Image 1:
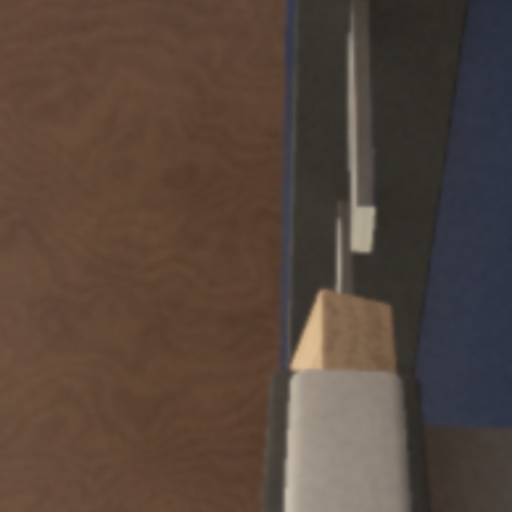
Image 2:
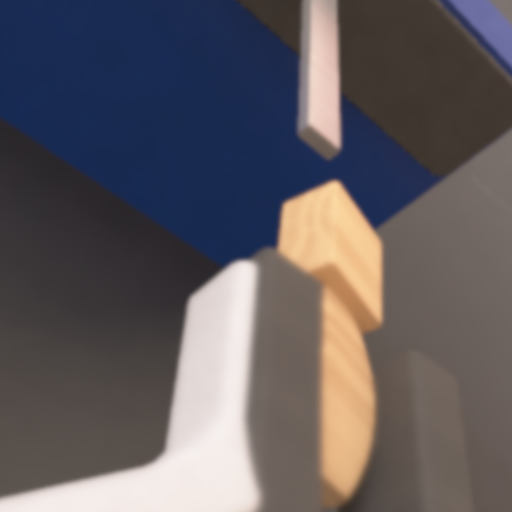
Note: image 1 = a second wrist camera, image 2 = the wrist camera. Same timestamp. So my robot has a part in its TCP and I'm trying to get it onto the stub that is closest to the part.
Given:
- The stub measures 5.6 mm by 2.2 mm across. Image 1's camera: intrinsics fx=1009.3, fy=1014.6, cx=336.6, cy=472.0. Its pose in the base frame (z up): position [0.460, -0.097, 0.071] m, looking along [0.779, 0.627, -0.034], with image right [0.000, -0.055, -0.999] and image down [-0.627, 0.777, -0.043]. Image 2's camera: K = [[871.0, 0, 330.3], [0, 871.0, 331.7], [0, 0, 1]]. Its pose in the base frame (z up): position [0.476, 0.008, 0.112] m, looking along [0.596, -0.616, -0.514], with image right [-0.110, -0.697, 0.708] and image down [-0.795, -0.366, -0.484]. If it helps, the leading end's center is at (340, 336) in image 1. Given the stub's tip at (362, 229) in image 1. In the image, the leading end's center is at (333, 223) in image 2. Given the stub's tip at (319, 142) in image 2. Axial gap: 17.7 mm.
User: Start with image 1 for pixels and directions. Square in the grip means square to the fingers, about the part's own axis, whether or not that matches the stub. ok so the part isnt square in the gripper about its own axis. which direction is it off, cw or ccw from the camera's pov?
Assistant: cw
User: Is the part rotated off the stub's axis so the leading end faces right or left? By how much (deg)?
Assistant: Left, 1.5°
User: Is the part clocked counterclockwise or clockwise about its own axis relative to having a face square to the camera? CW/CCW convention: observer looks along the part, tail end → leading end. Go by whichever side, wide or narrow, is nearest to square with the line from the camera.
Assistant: Clockwise
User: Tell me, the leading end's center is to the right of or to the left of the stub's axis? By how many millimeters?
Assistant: Left, 2.3 mm
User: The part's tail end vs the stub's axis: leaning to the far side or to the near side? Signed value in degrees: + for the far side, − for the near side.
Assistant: 1.7
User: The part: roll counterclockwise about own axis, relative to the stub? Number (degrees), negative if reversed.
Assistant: -14.7
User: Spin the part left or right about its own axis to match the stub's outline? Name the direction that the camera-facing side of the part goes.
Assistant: Left
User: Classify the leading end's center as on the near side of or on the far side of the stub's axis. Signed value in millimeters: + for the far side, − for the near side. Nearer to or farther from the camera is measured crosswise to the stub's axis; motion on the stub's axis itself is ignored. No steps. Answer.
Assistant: -0.1
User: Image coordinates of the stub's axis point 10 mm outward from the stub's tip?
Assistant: (363, 287)
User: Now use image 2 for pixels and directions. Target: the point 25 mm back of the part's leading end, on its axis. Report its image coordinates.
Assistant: (324, 400)
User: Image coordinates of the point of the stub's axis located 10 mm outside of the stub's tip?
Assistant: (319, 191)
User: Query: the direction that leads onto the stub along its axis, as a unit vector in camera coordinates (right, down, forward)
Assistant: [-0.01, -0.73, 0.68]
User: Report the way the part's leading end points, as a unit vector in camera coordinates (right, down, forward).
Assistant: [0.03, -0.73, 0.68]
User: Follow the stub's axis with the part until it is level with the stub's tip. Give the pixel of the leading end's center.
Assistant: (331, 131)
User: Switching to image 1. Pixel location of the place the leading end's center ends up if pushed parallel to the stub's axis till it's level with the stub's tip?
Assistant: (341, 228)
